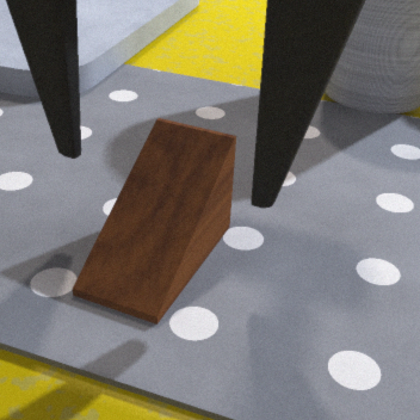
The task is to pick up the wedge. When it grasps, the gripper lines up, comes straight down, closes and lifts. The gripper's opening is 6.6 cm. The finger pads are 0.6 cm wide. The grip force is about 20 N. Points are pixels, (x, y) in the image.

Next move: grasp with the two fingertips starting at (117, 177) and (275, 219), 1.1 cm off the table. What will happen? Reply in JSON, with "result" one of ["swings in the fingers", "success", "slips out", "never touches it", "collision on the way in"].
{"result": "success"}
